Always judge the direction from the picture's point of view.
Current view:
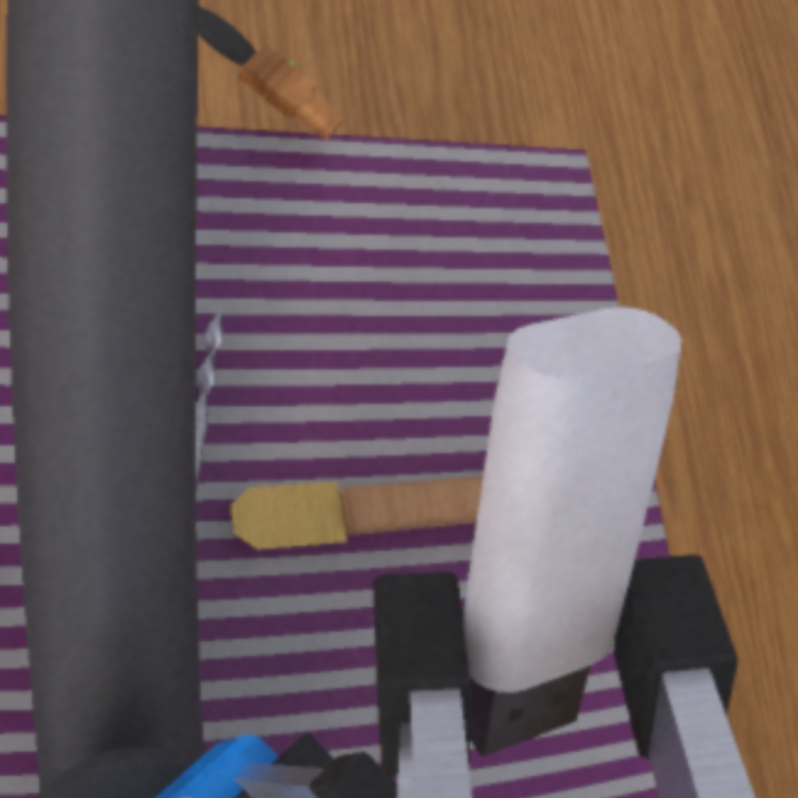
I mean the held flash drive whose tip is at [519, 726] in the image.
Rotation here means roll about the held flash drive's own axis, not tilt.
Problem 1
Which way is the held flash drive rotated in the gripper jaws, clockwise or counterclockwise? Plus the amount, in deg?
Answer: Counterclockwise, 25°
